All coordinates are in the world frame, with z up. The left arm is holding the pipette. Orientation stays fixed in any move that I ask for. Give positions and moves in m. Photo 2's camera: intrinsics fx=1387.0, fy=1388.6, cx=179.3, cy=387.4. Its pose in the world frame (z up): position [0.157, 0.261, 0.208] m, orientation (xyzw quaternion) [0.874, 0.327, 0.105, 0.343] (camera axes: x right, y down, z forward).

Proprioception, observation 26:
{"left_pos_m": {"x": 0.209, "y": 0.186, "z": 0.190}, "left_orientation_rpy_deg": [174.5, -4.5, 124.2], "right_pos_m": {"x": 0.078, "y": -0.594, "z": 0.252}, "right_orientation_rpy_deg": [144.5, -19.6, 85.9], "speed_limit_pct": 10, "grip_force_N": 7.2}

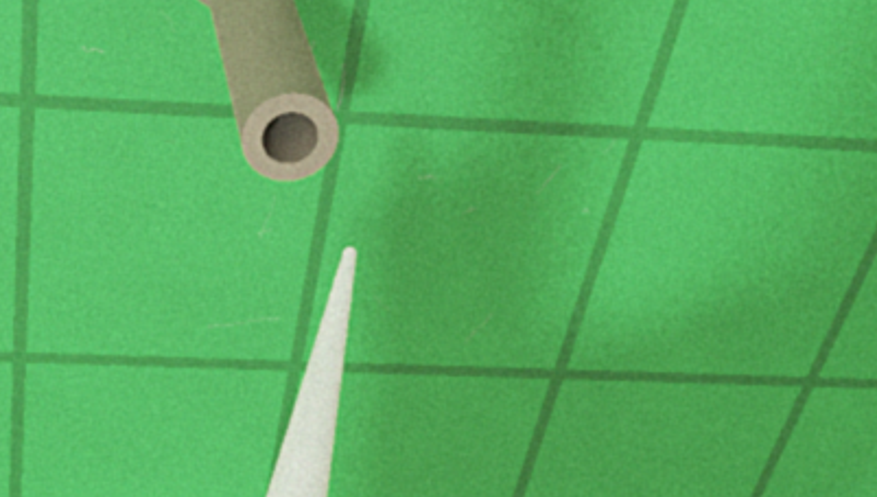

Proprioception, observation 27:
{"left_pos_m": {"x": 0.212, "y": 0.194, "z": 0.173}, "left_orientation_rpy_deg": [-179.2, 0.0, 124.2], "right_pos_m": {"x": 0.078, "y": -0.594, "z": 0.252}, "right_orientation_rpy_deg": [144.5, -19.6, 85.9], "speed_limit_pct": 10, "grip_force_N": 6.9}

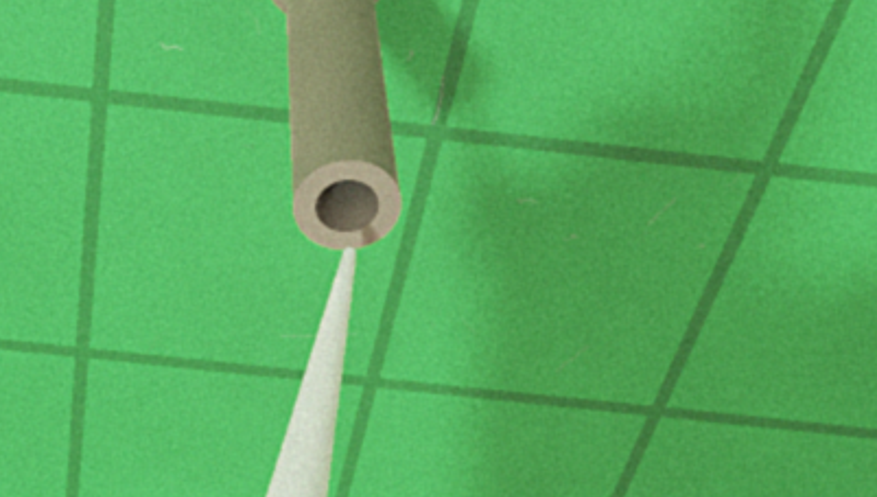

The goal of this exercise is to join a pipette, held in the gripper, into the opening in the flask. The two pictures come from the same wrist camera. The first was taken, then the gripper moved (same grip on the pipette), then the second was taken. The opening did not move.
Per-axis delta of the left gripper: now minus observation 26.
{"x": 0.003, "y": 0.008, "z": -0.017}
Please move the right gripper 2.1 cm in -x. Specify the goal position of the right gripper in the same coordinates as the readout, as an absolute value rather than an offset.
{"x": 0.057, "y": -0.594, "z": 0.252}
